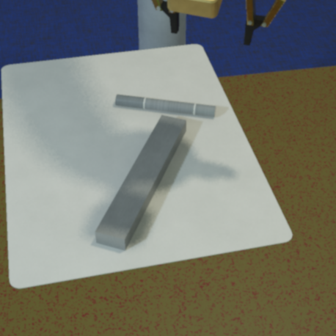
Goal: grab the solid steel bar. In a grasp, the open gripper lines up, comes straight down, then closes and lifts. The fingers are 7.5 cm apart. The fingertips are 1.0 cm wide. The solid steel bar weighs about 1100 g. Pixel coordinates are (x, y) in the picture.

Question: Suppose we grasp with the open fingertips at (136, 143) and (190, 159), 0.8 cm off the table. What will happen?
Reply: It swings in the fingers, since they grip too far from its center of mass.
